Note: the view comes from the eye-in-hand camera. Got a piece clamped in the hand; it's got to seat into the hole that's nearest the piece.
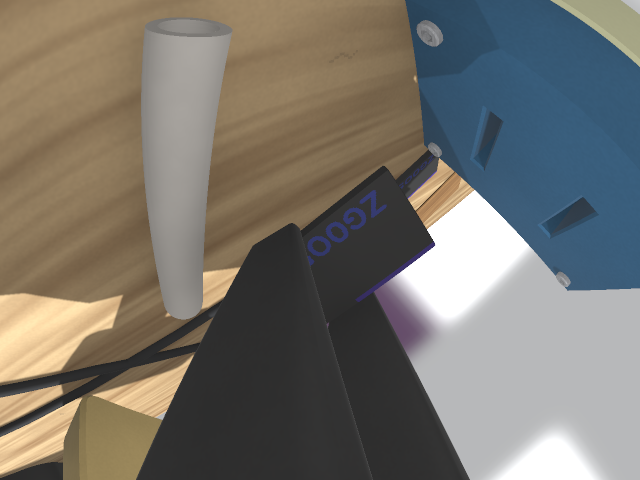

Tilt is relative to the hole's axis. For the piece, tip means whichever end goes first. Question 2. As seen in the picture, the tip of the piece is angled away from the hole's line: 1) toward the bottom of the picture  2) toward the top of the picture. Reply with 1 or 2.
1
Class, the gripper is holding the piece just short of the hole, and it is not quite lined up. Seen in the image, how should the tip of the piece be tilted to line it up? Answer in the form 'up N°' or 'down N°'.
up 7°
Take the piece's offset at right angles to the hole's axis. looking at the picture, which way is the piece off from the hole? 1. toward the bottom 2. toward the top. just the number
2
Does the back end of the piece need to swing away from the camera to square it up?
No
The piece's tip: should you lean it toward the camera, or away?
away
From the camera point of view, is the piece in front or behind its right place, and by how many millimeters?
In front, 6.6 mm
